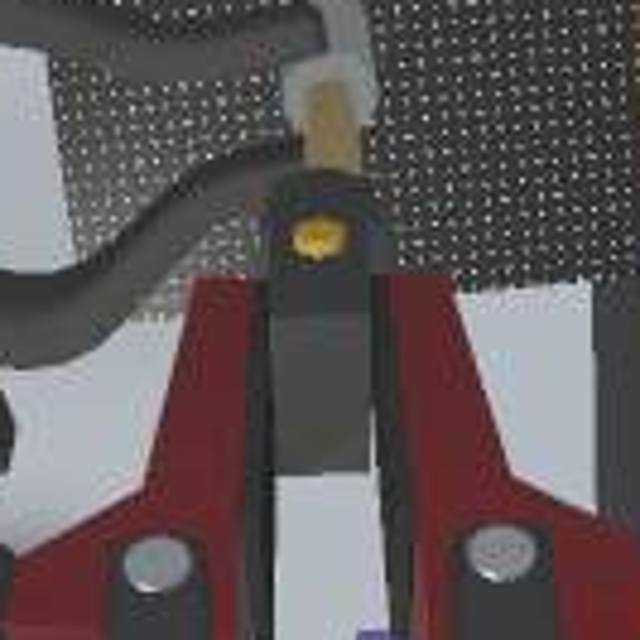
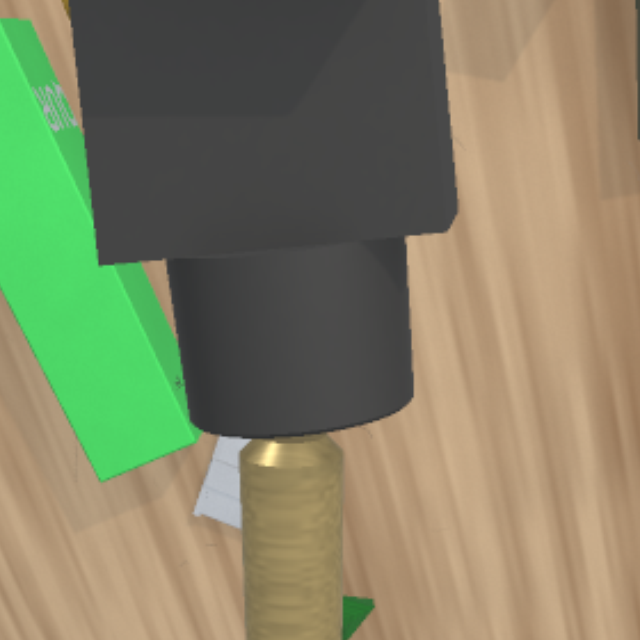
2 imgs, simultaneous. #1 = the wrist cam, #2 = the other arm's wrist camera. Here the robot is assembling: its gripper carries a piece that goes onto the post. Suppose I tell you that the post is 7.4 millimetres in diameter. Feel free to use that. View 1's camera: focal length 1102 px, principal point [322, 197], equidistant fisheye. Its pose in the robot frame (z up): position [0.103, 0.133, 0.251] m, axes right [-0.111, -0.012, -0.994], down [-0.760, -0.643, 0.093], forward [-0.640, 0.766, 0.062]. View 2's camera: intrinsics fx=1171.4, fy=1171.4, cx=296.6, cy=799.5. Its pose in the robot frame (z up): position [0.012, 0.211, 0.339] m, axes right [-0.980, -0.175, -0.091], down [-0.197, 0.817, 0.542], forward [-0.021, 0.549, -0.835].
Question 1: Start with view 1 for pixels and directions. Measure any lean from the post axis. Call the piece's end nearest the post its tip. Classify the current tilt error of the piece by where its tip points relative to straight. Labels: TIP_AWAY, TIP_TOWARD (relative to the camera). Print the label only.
TIP_AWAY

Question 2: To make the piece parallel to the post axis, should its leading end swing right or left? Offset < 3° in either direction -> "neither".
neither

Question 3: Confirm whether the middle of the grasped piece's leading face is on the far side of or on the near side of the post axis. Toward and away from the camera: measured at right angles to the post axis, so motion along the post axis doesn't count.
Far side

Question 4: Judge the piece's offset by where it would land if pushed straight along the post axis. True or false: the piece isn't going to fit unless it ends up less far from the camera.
True
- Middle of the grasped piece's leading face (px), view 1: [322, 223]
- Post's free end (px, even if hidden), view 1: [335, 206]
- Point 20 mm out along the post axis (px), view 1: [341, 299]
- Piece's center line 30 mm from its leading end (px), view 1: [322, 355]
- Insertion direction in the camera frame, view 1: [-0.02, -0.48, 0.87]
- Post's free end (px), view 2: [291, 434]
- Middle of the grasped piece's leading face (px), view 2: [301, 408]
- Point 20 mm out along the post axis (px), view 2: [286, 98]
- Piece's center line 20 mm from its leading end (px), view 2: [265, 57]
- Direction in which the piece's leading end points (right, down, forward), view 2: [0.11, 0.85, 0.52]
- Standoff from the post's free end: 2.2 mm
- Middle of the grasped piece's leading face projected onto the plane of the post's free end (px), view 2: [302, 441]
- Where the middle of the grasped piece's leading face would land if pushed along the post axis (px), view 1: [322, 214]

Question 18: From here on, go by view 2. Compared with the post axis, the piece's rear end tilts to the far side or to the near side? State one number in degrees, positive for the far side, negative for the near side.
0

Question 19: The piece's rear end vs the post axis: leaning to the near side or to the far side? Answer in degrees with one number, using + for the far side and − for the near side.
0
